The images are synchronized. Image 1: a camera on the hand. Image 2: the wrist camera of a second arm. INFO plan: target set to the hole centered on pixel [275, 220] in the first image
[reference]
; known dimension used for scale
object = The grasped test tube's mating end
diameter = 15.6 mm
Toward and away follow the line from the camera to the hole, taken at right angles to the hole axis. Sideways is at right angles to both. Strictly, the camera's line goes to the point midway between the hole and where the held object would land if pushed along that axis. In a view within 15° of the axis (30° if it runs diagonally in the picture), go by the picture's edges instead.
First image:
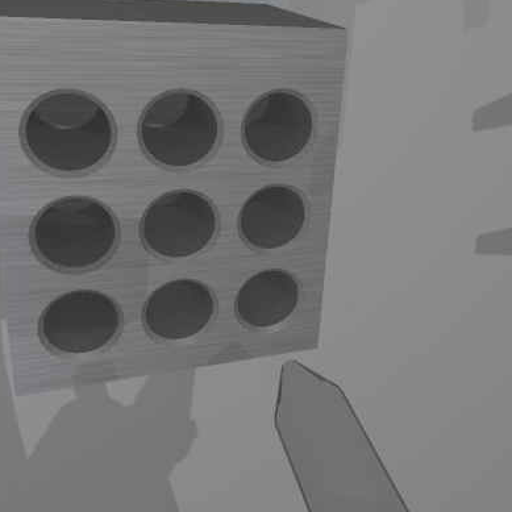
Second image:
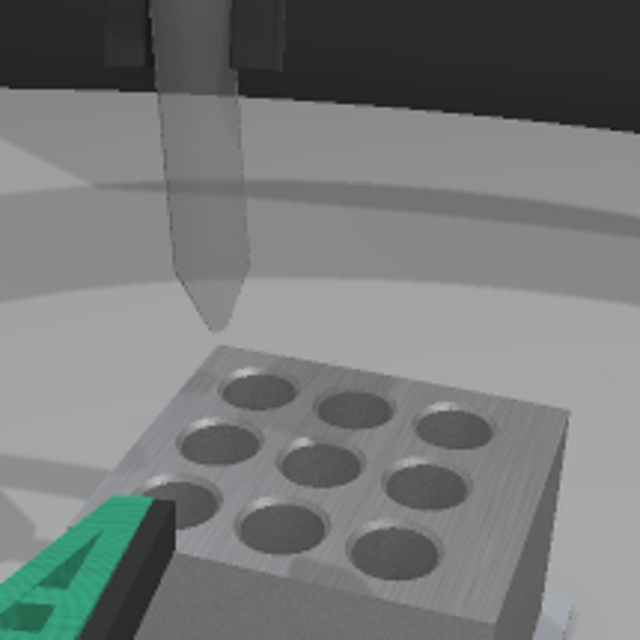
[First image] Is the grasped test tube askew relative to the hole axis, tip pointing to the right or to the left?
Right
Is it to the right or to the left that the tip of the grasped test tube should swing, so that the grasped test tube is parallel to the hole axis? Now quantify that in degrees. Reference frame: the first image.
Left, 3°
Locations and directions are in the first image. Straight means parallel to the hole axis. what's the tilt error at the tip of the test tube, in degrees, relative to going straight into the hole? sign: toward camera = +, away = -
+2°
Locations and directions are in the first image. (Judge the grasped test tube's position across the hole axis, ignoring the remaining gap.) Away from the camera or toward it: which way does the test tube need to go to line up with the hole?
toward
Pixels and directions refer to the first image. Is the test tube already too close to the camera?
No
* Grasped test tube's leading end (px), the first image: (289, 366)
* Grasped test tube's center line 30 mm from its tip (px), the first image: (339, 472)
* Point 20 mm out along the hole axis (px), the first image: (300, 251)
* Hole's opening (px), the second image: (282, 524)
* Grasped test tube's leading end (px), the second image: (217, 327)
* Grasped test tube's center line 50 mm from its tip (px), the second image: (198, 98)
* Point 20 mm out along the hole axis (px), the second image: (281, 448)
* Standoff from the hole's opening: 41.1 mm
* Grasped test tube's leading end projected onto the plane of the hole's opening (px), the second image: (224, 485)
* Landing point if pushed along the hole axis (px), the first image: (240, 279)
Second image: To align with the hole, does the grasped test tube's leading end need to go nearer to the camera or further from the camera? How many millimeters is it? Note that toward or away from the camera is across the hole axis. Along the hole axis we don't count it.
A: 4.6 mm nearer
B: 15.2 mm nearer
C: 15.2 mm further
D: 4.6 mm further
B
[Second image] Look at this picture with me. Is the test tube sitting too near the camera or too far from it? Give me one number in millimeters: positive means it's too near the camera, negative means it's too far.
-15.2 mm
